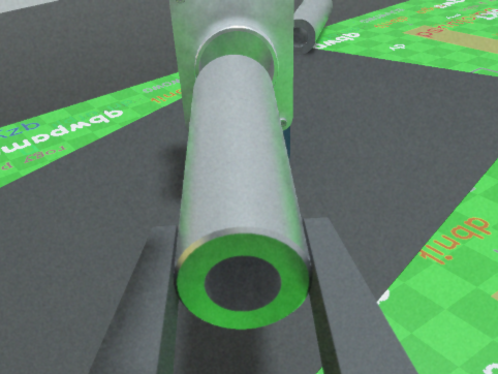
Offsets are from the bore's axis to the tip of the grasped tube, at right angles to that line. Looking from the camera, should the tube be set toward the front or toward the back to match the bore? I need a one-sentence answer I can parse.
It should be set toward the back.
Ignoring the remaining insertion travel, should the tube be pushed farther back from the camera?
Yes.
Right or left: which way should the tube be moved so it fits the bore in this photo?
right
